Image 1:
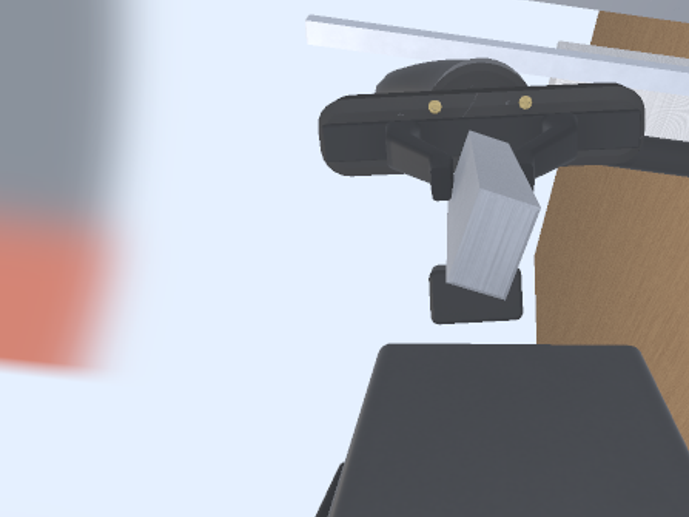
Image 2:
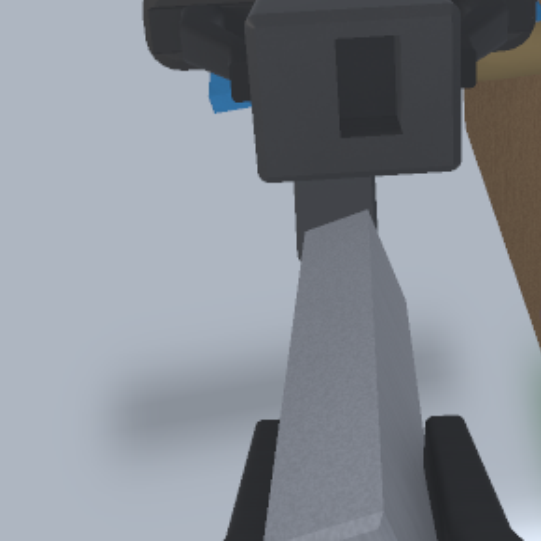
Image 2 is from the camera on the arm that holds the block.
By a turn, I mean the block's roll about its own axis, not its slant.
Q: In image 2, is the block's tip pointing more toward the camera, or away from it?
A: Away
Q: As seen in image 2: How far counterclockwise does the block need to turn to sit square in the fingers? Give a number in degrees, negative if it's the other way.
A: -22
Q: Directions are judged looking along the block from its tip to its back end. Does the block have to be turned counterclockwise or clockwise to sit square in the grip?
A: Counterclockwise
